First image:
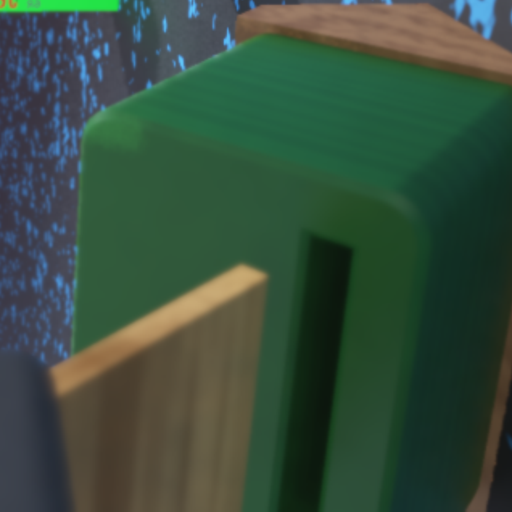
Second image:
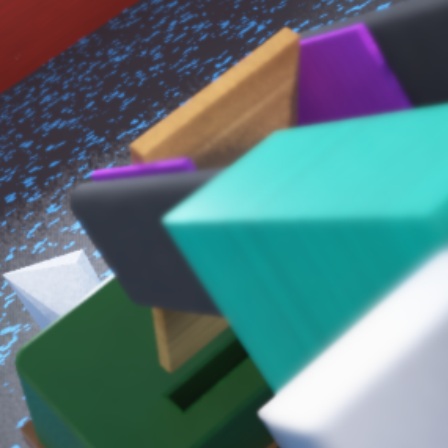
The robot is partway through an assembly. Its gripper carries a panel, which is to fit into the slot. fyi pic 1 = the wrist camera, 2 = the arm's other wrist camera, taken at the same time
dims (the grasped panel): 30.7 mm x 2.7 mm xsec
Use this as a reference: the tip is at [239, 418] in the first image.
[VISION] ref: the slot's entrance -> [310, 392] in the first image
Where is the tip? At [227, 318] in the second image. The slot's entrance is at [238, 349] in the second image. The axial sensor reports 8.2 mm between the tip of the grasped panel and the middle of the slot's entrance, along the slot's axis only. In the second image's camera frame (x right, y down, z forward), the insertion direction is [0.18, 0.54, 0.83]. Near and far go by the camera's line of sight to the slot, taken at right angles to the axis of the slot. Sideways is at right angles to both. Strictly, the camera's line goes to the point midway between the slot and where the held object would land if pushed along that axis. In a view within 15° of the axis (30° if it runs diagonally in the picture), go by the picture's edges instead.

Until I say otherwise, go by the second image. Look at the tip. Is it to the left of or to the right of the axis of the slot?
Left

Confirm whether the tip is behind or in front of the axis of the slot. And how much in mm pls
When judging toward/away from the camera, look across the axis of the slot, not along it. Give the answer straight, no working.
Behind, 2 mm

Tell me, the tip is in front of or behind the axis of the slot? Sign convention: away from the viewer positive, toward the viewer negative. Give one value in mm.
2

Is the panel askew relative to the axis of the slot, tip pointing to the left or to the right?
Right

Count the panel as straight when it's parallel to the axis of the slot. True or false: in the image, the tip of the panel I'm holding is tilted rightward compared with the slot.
True

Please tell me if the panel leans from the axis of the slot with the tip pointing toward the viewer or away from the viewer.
Toward

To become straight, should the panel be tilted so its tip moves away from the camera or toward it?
It should be tilted so its tip moves away from the camera.

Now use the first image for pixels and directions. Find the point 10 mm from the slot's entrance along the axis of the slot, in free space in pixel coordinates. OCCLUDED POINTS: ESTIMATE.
[263, 442]

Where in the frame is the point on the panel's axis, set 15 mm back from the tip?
[139, 488]

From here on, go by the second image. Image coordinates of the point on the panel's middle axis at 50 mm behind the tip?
[218, 139]

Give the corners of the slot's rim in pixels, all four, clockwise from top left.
[167, 395], [291, 290], [308, 305], [183, 411]

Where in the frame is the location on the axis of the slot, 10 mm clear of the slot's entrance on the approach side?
[240, 326]

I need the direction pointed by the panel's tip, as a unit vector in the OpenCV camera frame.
[0.22, 0.61, 0.76]

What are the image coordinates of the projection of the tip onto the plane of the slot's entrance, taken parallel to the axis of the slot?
[225, 337]

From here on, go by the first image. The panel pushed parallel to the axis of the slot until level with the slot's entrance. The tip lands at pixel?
[278, 379]
